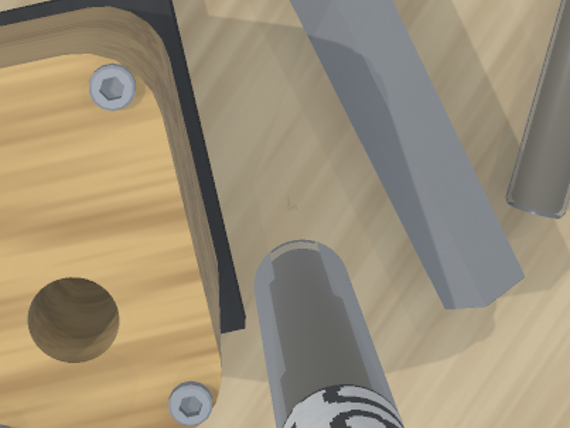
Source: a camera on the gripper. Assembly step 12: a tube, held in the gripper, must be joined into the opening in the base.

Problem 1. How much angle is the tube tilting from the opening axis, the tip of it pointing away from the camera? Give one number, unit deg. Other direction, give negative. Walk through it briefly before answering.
Tip at [300, 282]
30 mm back along its center line: [325, 375]
If it were straight, that would be at [319, 376]
The difference has a component of 1.3 px closer to the camera
At about 9.54 px/mm, that's 1.3 / 9.54 = 0.1 mm
Its rear end leans asin(0.1 / 30) = 0° that way
Final answer: 0

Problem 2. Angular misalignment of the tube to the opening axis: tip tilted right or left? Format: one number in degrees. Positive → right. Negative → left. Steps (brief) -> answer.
Tip at [300, 282]
30 mm back along its center line: [325, 375]
If it were straight, that would be at [319, 376]
The difference has a component of 5.5 px right
At about 10.11 px/mm, that's 5.5 / 10.11 = 0.5 mm
Its rear end leans asin(0.5 / 30) = 1° that way, so its tip points left
Final answer: -1

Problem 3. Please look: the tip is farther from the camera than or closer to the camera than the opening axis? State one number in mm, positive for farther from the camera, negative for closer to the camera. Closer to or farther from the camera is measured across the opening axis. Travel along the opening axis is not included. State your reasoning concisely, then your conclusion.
Tip at [300, 282], opening at [73, 320]
Gap along the axis ≈ 34.6 mm
Pushed straight in, it lands at [285, 205]
Its miss has a component of 123.4 px closer to the camera
Scale that way ≈ 6.86 px/mm
Offset = 123.4 / 6.86 = 18.0 mm
Final answer: -18.0
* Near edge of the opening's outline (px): [75, 277]
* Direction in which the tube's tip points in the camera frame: [-0.12, -0.24, 0.96]
